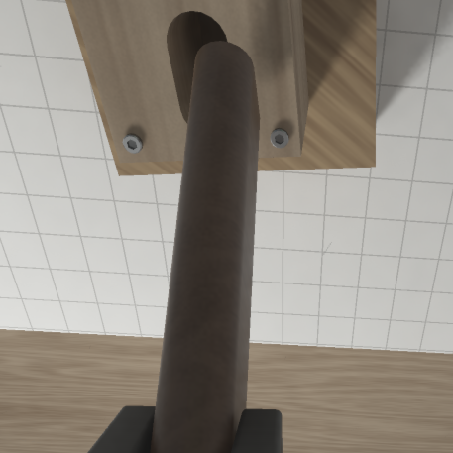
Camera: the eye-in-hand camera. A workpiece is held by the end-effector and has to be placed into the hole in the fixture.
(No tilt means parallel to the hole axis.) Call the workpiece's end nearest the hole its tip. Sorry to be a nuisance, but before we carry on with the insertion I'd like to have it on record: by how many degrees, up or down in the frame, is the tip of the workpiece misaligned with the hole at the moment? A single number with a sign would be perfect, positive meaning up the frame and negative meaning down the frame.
+28°
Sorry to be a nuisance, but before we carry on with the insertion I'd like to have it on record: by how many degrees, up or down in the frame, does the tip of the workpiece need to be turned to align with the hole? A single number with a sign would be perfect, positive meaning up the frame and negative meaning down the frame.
-28°
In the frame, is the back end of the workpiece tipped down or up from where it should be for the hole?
down
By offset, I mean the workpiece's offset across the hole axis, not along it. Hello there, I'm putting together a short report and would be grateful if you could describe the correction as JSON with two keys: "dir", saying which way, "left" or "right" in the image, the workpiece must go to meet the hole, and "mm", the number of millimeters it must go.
{"dir": "left", "mm": 9}
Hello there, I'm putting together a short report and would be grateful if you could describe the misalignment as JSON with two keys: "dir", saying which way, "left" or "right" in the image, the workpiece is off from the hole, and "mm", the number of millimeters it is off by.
{"dir": "right", "mm": 9}
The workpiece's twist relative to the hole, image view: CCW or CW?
CW
